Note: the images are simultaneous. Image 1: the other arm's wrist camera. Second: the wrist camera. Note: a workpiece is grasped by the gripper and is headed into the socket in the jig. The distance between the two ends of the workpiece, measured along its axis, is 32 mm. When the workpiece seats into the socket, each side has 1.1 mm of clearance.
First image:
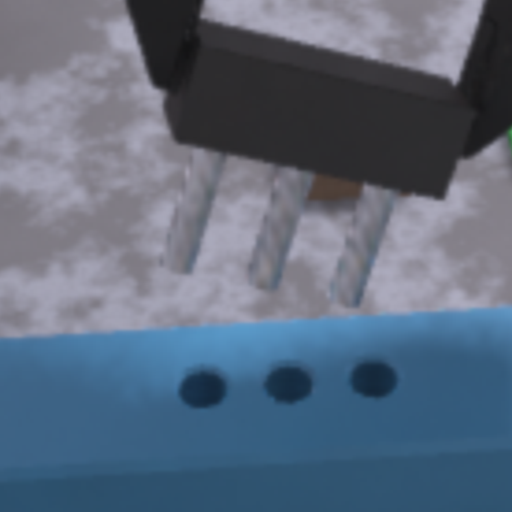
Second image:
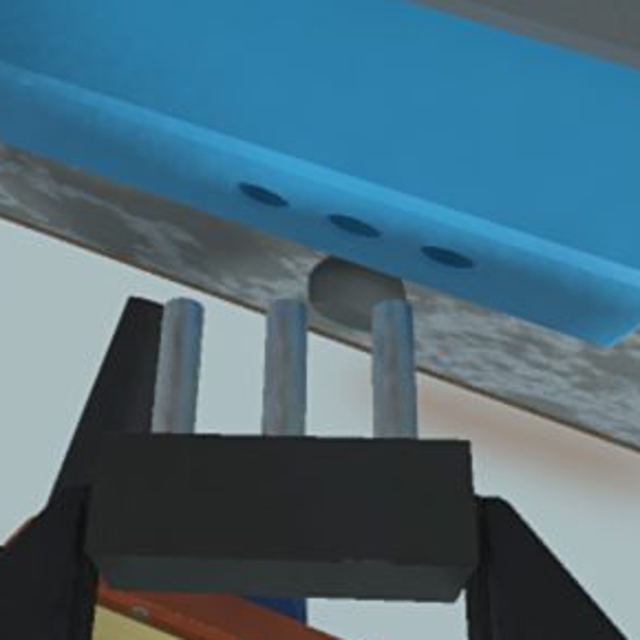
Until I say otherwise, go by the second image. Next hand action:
Tilt the workpiece's tail end 16.5° left and 21.9° to the far side, pivoting on its leading end. Roll it 2.4° clockwise, as seen from its tail end. Shift the workpiece 3.8 mm right and 5.6 mm to the far side. Then guide it straight in.
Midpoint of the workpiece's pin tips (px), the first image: (261, 283)
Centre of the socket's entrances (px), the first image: (288, 381)
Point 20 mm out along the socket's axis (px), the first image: (288, 278)
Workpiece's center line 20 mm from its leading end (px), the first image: (303, 149)
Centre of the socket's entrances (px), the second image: (352, 230)
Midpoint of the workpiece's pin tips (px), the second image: (287, 310)
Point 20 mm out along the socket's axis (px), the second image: (294, 379)
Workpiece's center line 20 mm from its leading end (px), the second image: (282, 467)
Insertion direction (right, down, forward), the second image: [0.36, -0.93, 0.09]
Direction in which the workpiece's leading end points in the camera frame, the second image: [0.06, -0.89, 0.44]
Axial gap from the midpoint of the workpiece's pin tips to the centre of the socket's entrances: 13.6 mm
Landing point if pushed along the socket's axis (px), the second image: (328, 204)
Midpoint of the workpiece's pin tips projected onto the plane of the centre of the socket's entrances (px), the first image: (262, 351)
